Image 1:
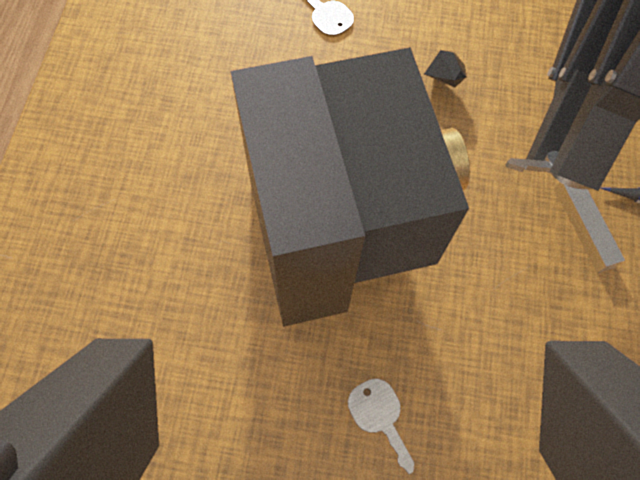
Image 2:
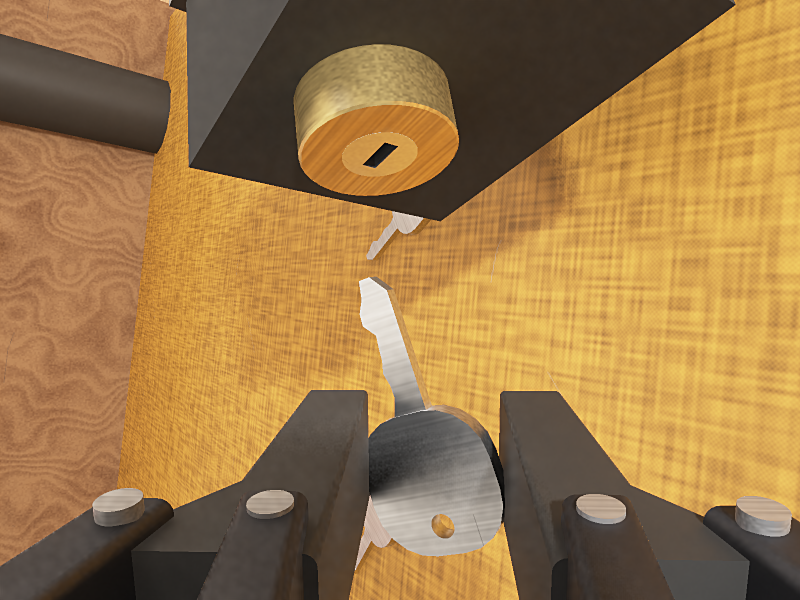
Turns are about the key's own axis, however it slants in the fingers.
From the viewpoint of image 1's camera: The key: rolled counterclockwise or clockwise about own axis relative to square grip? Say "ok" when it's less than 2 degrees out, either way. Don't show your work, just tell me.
Clockwise
